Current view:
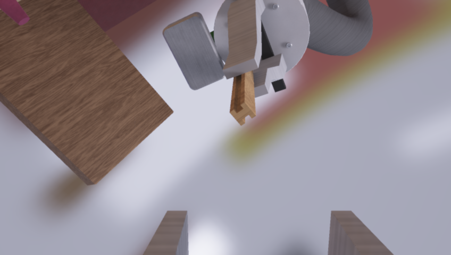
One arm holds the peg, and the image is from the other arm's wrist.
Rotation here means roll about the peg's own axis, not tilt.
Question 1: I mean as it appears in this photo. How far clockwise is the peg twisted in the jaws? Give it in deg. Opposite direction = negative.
-15
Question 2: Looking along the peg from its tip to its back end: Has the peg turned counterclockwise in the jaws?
yes
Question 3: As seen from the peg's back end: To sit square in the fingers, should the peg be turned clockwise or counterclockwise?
counterclockwise
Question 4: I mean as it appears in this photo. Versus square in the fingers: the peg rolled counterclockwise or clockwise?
counterclockwise
